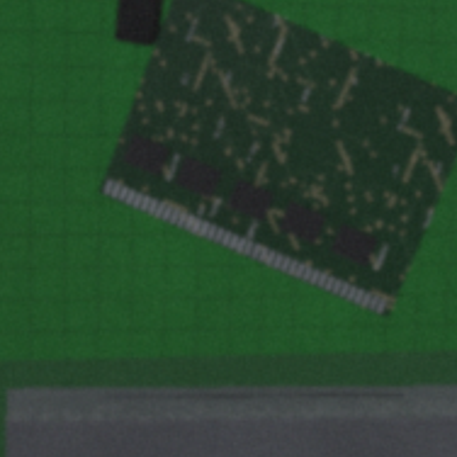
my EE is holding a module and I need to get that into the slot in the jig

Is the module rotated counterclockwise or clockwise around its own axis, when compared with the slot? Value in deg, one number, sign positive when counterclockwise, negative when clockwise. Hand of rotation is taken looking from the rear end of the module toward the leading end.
-18
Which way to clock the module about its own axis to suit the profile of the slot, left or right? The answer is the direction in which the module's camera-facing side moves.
right
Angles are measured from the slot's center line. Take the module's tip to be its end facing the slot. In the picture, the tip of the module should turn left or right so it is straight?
right
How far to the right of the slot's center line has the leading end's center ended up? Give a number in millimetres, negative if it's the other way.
-4.3
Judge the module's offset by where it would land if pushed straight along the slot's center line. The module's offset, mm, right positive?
-4.3 mm
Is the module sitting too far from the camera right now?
No
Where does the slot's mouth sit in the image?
[256, 395]
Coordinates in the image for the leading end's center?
[243, 254]
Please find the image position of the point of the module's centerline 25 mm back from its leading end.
[280, 163]
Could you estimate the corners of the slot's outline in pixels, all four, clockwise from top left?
[107, 395], [399, 393], [400, 395], [107, 397]
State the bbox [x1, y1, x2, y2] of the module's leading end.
[104, 194, 382, 315]
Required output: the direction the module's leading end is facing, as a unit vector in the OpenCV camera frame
[-0.39, 0.90, 0.20]
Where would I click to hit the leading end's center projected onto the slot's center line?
[261, 246]
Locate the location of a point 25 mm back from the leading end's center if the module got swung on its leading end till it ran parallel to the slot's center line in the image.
[247, 156]
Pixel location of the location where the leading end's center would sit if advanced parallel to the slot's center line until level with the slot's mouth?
[238, 407]
